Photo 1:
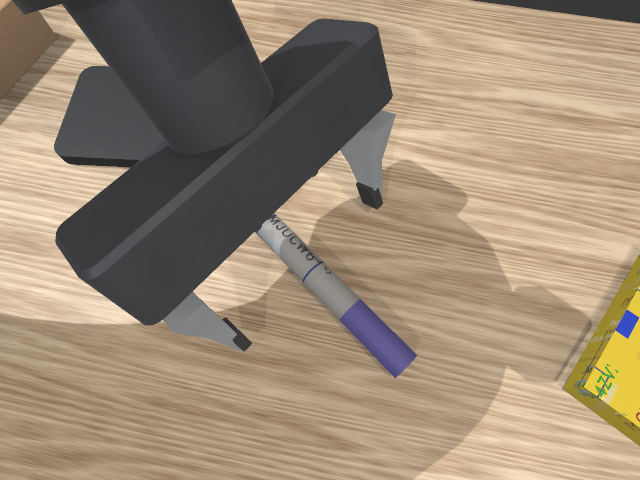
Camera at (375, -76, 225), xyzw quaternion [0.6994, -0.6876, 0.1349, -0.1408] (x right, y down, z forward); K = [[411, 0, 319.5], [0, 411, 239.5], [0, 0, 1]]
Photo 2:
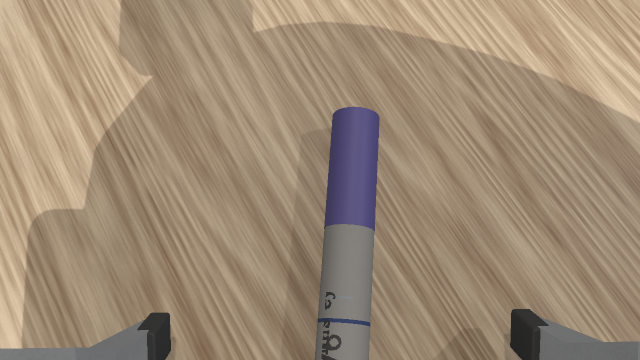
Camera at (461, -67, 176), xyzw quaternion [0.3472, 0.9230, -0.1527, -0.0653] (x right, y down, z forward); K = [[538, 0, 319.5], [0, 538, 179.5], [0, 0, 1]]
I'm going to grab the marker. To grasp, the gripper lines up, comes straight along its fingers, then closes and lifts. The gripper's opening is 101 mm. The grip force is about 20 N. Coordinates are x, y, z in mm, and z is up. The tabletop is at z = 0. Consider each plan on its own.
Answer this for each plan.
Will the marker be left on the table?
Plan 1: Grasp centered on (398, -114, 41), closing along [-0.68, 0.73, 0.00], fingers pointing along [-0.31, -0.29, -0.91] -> Yes.
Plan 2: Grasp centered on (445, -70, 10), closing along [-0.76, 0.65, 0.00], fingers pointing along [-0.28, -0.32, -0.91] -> No.
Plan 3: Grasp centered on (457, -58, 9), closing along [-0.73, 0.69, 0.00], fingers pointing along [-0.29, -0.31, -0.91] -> No.
